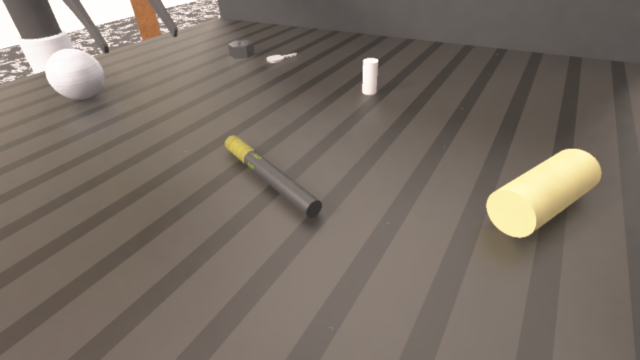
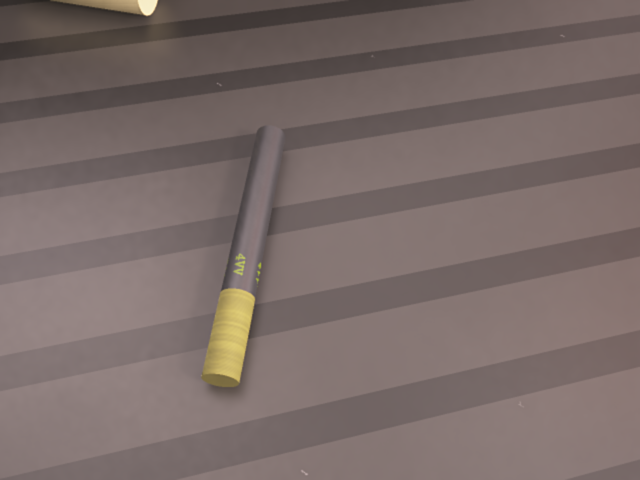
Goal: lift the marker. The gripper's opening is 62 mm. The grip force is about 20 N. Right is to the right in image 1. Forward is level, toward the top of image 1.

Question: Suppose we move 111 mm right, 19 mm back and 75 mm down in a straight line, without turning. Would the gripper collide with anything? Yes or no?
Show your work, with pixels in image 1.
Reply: Path of the gripper's tip: (143, 41) to (268, 118)
Height above the table: 107 mm to 32 mm
Nothing is in the way.
Answer: No
